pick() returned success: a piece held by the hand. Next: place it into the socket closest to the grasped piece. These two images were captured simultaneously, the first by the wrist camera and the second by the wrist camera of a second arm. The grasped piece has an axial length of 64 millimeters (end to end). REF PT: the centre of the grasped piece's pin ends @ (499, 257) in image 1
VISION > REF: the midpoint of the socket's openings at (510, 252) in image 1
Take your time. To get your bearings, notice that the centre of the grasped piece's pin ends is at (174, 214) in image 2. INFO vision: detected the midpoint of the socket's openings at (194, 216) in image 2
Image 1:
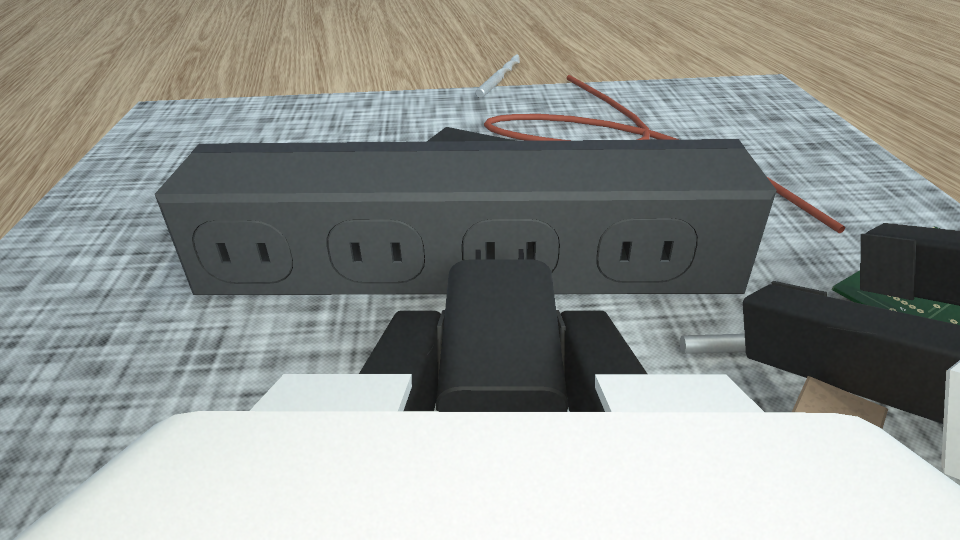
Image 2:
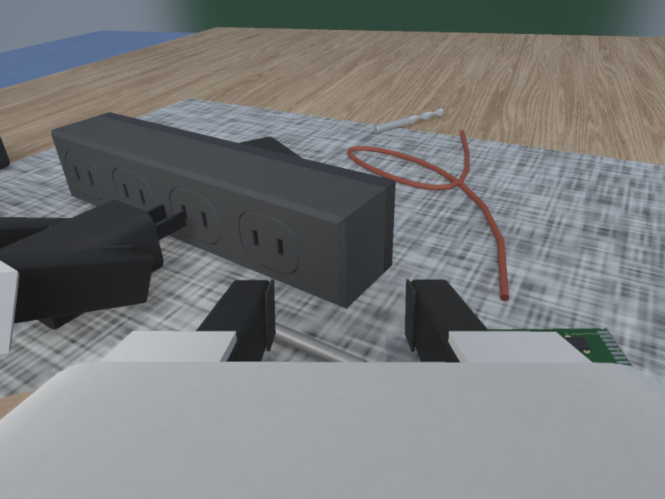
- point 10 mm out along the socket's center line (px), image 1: (511, 271)
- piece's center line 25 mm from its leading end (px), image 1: (500, 311)
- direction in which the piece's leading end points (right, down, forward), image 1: [0.02, -0.60, 0.80]
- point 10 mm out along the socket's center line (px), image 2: (176, 225)
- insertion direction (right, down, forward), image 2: [0.58, -0.45, 0.68]
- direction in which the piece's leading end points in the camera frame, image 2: [0.58, -0.45, 0.68]
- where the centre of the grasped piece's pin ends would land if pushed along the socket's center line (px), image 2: (187, 207)
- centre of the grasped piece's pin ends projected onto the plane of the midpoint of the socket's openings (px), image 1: (499, 243)
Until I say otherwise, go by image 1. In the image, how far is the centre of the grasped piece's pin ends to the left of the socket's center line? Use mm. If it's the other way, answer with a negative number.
3.4
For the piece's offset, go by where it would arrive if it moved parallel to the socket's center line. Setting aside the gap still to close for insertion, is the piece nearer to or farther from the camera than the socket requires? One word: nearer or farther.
nearer
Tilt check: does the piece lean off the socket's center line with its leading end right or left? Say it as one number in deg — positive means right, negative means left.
0
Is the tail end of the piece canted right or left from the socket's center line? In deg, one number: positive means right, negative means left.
0
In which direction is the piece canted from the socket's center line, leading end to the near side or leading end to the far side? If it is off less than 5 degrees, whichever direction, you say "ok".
ok
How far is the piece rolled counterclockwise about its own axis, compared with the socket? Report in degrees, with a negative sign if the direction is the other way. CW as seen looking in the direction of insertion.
0
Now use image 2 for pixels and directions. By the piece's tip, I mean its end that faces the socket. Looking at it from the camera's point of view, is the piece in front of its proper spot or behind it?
behind
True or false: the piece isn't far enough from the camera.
False
